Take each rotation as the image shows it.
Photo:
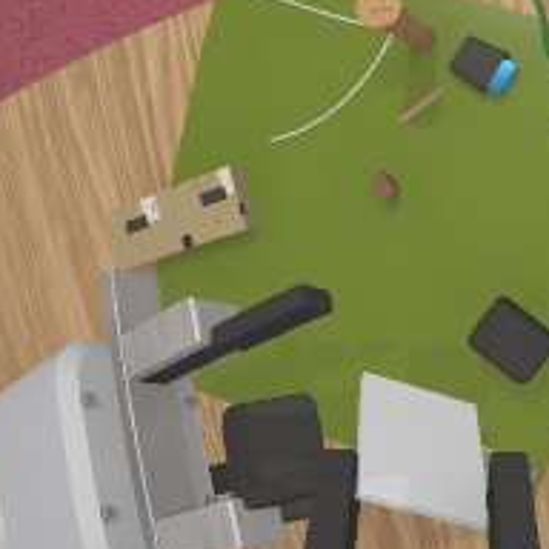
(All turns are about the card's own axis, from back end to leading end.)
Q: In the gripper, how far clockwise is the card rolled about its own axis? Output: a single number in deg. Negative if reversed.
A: 22
